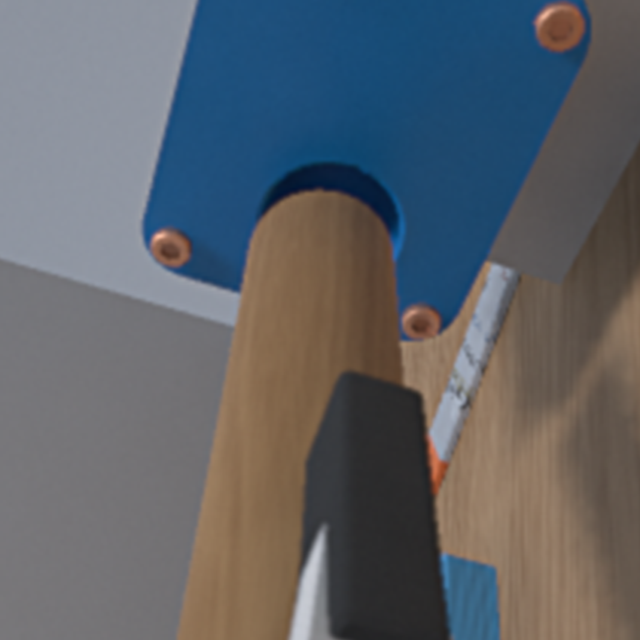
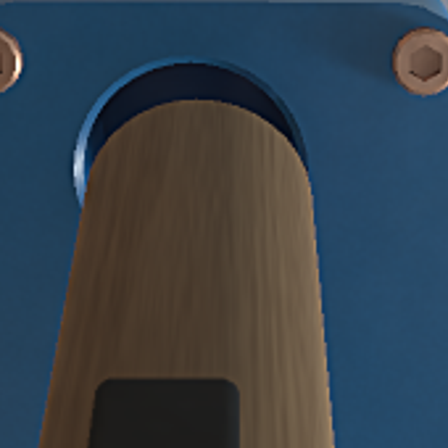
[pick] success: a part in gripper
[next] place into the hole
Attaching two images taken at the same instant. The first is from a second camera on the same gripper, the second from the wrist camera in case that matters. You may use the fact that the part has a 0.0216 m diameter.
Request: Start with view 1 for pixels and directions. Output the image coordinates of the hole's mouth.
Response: (330, 228)

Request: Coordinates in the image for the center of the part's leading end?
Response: (321, 259)

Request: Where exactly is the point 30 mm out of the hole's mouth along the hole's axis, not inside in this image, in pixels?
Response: (318, 343)

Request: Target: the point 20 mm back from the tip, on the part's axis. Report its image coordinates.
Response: (318, 321)

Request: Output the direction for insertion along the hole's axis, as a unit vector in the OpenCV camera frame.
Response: [0.04, -0.64, 0.77]

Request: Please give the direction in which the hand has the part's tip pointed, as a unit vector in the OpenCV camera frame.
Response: [0.00, -0.52, 0.86]

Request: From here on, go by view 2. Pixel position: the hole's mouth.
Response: (191, 173)

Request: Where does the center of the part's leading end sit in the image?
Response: (198, 207)

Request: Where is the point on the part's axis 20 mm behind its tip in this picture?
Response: (194, 305)

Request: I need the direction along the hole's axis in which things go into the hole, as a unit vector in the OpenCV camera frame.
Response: [0.01, -0.38, 0.92]

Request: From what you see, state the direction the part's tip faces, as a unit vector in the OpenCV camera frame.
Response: [0.00, -0.52, 0.86]

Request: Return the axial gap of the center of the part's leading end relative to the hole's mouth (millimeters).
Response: 11

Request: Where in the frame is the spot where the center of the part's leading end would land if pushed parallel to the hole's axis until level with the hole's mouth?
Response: (201, 179)

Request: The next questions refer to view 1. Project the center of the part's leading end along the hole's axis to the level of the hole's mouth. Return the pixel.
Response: (325, 223)

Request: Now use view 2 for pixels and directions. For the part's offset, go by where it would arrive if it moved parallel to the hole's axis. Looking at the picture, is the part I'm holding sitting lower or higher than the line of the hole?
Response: lower

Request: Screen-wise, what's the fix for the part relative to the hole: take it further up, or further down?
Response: Take it further up on the screen.

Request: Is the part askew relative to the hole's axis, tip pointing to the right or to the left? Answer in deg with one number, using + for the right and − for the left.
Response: 0

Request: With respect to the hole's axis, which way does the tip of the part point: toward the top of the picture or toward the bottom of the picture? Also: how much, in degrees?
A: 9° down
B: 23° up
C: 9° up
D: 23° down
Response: C
